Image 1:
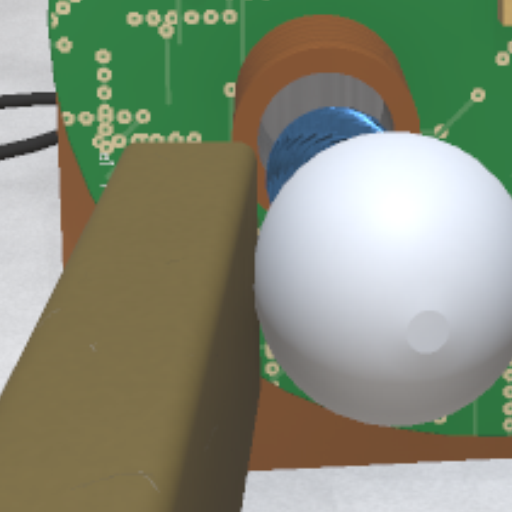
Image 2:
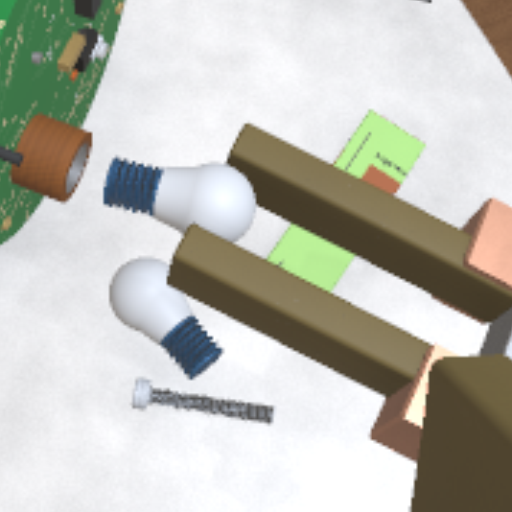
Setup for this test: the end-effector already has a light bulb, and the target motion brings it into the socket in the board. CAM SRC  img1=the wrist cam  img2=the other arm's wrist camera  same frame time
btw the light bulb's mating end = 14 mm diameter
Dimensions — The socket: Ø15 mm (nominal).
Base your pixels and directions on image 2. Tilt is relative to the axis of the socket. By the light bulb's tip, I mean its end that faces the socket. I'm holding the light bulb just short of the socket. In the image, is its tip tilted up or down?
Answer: Down
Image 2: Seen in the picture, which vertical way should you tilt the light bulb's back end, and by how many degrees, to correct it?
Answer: Down, 8°
